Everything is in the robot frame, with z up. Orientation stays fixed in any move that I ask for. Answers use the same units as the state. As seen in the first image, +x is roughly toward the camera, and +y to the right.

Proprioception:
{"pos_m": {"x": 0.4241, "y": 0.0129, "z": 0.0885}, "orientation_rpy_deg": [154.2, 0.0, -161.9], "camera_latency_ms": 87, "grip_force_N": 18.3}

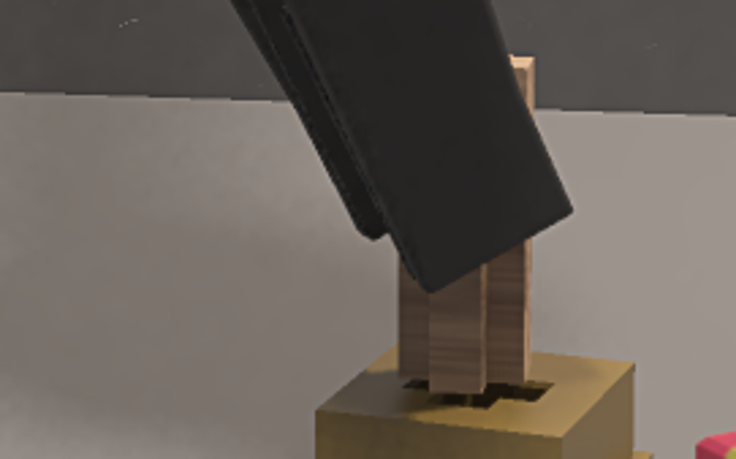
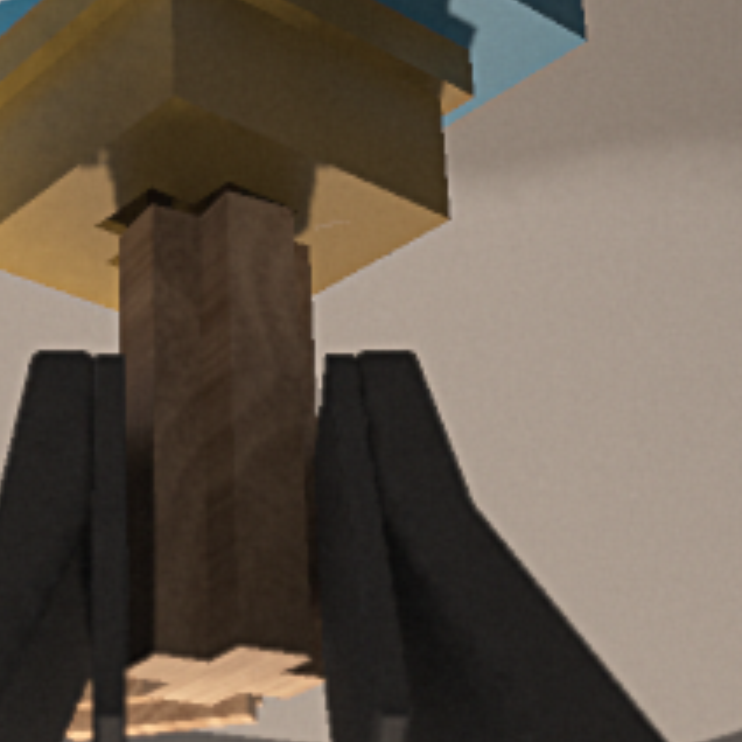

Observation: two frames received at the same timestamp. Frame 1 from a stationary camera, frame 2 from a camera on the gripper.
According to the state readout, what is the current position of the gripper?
{"x": 0.4241, "y": 0.0129, "z": 0.0885}
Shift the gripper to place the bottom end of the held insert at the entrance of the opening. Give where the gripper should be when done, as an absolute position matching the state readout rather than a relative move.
{"x": 0.4247, "y": 0.0146, "z": 0.0872}
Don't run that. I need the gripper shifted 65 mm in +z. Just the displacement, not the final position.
{"x": 0.0000, "y": 0.0000, "z": 0.0650}
